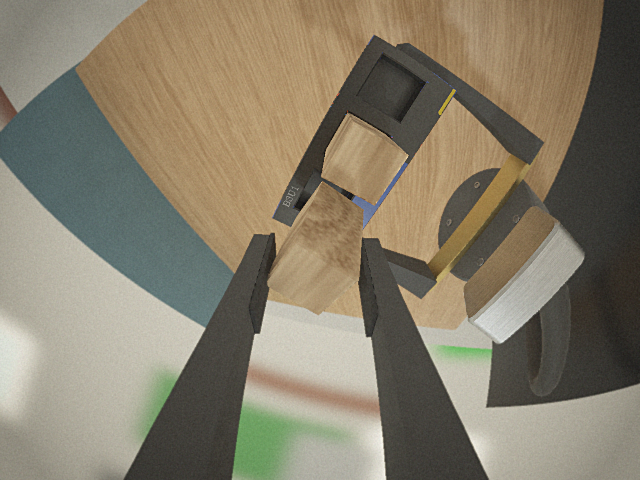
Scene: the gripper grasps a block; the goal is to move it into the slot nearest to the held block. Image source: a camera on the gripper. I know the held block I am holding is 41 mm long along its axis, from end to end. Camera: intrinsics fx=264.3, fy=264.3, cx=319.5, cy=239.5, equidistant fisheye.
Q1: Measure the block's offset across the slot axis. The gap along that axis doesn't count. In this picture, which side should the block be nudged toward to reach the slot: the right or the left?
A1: It should be nudged toward the left.

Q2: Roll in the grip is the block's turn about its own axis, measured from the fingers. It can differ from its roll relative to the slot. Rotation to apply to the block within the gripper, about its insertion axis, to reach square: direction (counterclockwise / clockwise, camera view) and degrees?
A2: counterclockwise, 31°

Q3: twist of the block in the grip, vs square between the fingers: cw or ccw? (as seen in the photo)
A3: cw

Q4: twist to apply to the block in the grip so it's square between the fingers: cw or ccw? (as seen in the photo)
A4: ccw

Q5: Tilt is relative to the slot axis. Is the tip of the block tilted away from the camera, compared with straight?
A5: No

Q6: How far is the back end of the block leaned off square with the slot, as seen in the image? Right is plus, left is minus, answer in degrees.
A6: -6°

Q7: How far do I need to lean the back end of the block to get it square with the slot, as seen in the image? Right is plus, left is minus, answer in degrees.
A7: 6°

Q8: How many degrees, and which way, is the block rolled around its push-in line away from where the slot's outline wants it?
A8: 5° clockwise.

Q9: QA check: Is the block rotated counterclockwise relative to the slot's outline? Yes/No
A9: No

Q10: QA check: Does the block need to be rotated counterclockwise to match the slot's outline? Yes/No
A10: Yes
